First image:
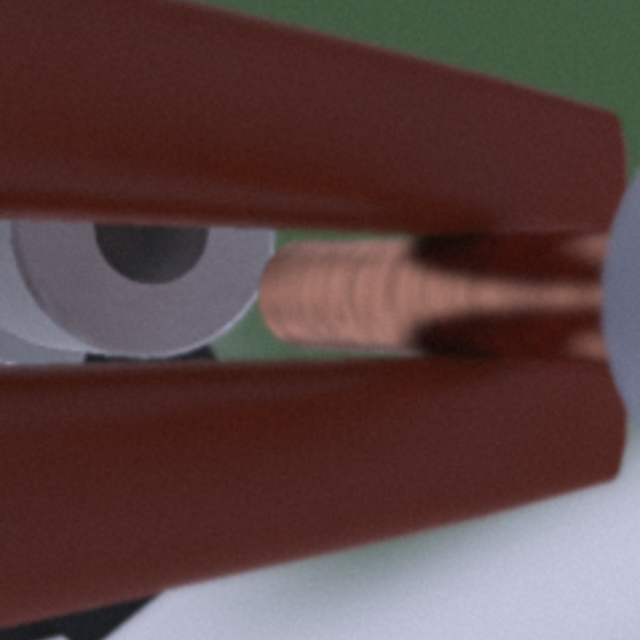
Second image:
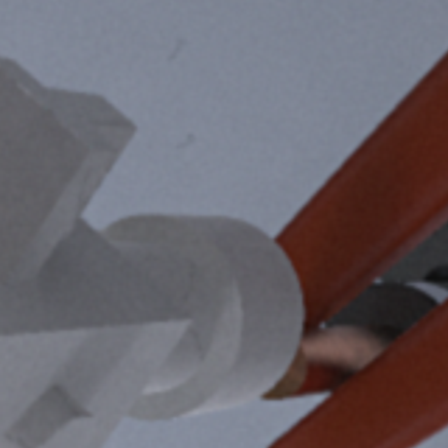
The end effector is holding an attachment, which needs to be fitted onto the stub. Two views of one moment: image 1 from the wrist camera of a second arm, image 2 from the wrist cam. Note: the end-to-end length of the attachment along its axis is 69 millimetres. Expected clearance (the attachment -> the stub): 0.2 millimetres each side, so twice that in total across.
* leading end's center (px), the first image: (152, 228)
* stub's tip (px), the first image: (309, 293)
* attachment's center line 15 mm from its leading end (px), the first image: (44, 230)
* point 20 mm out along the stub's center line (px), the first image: (114, 291)
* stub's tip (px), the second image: (272, 365)
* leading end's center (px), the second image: (215, 312)
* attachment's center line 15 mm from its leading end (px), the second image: (106, 321)
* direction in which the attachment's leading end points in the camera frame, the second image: [0.57, -0.05, 0.82]
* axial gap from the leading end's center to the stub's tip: 10.6 mm
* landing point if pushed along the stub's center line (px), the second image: (271, 311)
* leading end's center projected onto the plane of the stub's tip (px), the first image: (263, 223)
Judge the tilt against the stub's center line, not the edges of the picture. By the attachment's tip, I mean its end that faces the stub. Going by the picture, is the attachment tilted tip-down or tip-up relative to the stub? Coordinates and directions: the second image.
tip-up
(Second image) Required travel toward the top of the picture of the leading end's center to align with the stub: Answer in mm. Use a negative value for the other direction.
-4.1
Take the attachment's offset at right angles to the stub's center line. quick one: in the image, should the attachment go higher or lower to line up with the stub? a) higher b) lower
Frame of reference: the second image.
b
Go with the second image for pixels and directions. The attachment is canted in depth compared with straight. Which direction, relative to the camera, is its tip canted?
Toward the camera
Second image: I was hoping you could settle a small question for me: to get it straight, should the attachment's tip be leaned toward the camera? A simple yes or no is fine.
No
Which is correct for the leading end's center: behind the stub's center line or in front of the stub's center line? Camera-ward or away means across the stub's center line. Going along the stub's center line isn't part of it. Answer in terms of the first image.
in front
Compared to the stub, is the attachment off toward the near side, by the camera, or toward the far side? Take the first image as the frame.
Toward the near side, 2.3 mm.
